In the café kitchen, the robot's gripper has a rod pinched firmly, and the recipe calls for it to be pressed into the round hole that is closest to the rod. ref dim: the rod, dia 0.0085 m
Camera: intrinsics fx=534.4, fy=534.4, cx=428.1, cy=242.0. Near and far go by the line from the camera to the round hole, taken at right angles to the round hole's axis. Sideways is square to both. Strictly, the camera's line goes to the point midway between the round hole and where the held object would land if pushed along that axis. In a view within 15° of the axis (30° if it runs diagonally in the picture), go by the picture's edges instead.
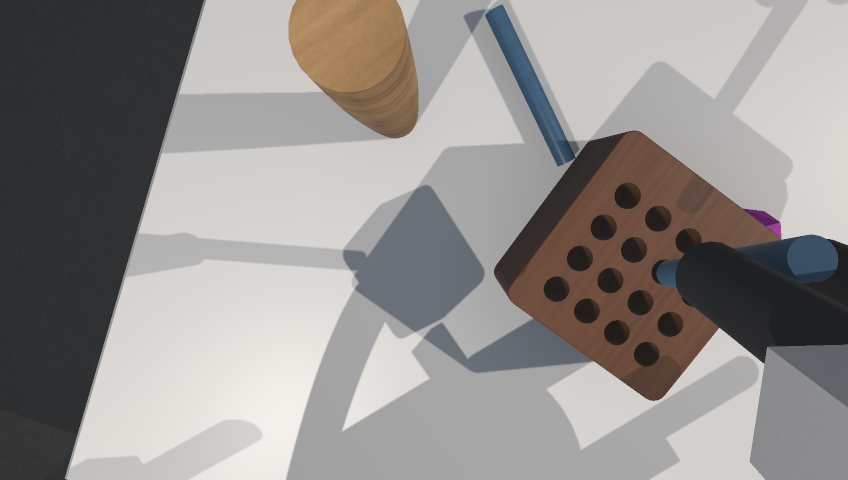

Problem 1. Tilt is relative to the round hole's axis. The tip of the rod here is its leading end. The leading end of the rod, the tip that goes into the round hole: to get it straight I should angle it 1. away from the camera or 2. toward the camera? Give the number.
2
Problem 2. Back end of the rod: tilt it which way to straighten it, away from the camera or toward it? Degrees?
Away from the camera, 9.2°
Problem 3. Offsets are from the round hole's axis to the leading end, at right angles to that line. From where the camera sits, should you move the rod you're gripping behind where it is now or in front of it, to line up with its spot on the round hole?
In front
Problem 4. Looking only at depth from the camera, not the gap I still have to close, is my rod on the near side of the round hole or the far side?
It's on the far side.
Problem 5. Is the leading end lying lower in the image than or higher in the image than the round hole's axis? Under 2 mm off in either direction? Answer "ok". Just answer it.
Lower
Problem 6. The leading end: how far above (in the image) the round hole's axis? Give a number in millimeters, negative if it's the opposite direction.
-3.3
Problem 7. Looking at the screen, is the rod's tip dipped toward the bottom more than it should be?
Yes
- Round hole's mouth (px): (634, 249)
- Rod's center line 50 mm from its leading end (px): (752, 265)
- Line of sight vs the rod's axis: 18.9°
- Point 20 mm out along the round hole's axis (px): (657, 257)
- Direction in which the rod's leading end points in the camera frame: [0.10, 0.10, 0.99]
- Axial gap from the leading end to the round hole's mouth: 30.3 mm
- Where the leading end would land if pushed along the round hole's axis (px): (633, 259)
